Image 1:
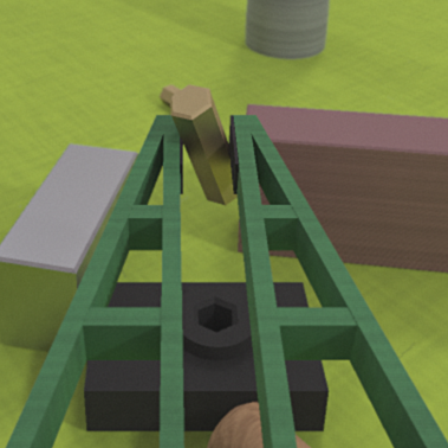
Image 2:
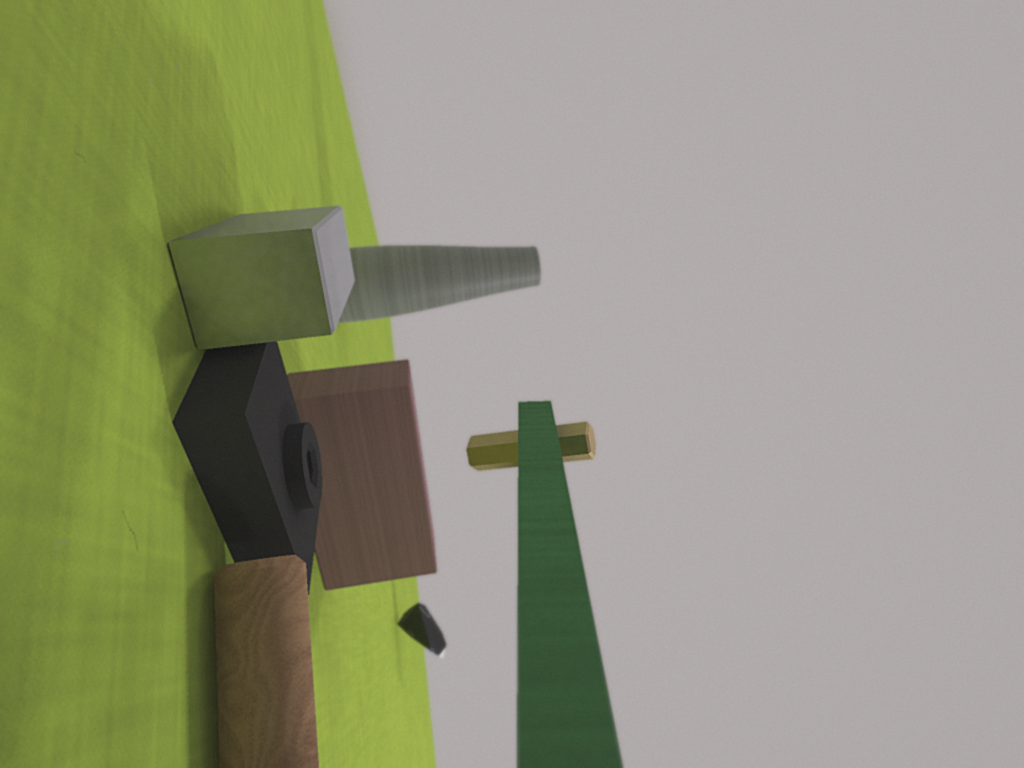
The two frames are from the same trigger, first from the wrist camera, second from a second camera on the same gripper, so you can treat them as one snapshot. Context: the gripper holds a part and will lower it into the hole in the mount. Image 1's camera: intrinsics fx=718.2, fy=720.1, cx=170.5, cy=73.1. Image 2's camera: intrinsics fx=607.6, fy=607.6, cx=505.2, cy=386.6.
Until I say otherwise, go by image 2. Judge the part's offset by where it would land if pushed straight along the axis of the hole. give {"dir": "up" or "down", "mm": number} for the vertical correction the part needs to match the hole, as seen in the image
{"dir": "up", "mm": 2.8}
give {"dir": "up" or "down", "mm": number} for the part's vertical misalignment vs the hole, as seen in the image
{"dir": "down", "mm": 2.8}
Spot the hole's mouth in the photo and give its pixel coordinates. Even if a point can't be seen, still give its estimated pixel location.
[312, 464]
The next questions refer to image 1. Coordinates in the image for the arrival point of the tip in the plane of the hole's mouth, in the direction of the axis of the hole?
[219, 324]
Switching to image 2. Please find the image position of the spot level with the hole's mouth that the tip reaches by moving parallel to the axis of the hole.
[311, 475]
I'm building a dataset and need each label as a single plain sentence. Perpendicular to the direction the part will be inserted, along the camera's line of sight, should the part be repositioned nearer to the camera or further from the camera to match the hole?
It should be repositioned further from the camera.
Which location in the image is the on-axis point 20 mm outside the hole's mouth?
[392, 453]
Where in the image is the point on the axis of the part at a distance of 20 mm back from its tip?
[547, 445]
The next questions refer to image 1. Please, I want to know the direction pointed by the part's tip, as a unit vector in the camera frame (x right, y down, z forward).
[0.27, 0.67, 0.69]
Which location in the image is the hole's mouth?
[215, 314]
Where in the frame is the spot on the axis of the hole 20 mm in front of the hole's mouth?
[217, 251]
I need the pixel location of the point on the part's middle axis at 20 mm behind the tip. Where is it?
[203, 135]
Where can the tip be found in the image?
[224, 189]
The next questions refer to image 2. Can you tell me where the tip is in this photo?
[472, 453]
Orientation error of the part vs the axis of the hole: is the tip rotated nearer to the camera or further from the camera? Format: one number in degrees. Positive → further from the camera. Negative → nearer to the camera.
26
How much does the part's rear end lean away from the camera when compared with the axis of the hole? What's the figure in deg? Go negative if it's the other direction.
-26
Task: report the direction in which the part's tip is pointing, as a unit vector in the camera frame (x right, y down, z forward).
[-0.93, 0.14, 0.33]
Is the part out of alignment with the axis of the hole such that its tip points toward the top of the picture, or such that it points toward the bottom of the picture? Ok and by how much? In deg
up, 1°
